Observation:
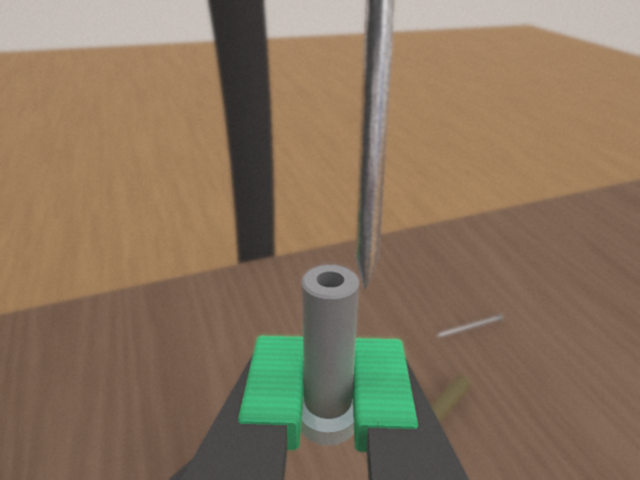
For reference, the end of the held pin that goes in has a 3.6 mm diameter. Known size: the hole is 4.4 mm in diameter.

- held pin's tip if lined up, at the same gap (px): [330, 274]
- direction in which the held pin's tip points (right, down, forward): [-0.01, 0.94, 0.35]
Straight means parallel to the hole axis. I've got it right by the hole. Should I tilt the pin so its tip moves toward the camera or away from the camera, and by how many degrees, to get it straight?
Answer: Tip away from the camera, 10°
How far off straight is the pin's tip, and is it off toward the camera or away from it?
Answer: 10°, toward the camera
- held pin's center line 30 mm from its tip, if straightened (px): [380, 81]
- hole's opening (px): [330, 279]
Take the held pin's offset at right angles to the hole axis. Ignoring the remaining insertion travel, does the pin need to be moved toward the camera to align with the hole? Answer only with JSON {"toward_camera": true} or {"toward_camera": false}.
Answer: {"toward_camera": false}
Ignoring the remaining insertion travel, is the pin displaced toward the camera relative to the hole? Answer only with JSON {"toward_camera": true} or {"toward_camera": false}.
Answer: {"toward_camera": true}
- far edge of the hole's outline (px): [331, 271]
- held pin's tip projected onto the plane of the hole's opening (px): [365, 293]
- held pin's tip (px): [365, 288]
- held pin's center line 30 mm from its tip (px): [376, 76]
